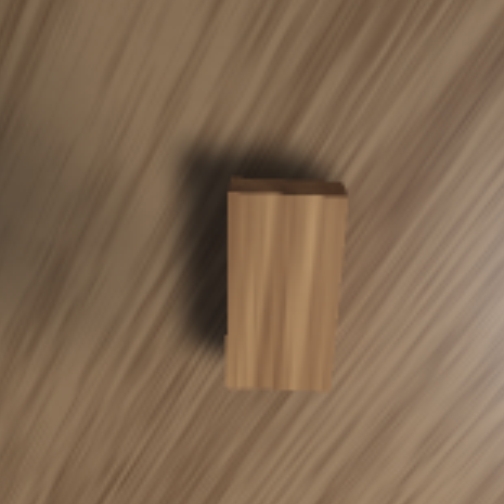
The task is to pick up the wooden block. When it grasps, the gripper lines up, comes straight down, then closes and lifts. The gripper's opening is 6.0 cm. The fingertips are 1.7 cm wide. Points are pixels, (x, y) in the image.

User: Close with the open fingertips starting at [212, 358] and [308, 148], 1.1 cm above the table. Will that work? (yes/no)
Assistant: no
